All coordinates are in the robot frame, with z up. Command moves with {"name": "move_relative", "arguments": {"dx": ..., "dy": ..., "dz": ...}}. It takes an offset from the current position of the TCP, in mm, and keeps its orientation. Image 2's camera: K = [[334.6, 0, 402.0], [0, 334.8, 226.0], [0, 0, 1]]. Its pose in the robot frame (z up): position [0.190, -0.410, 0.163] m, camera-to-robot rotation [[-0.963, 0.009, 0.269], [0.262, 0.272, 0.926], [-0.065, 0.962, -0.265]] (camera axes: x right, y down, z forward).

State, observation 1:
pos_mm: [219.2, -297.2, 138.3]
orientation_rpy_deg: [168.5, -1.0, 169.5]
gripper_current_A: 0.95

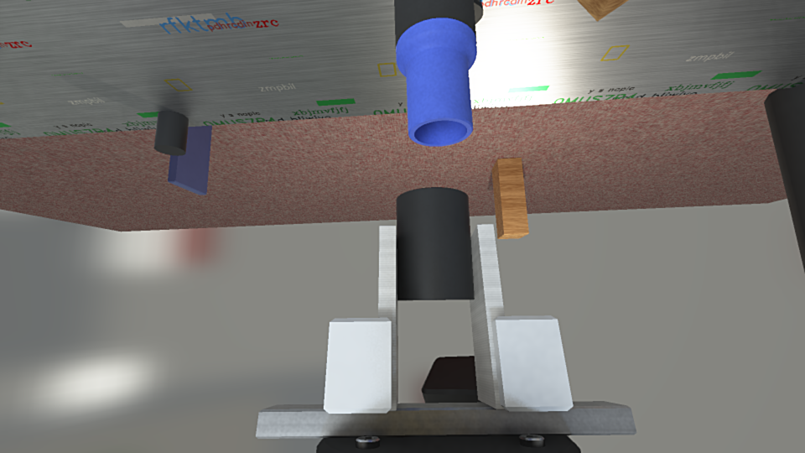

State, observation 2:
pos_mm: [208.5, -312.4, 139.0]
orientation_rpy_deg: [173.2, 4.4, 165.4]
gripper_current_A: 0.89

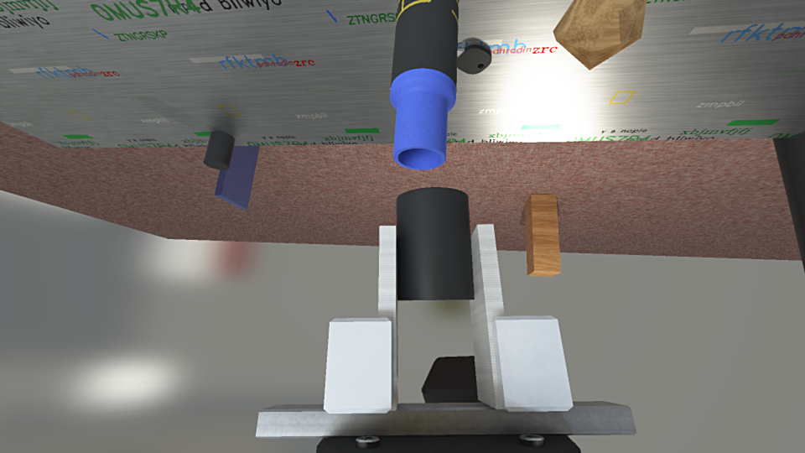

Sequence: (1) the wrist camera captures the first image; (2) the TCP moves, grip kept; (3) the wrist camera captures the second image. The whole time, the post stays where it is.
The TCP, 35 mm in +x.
{"name": "move_relative", "arguments": {"dx": 35.0, "dy": 0.0, "dz": 0.0}}

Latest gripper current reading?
0.89 A
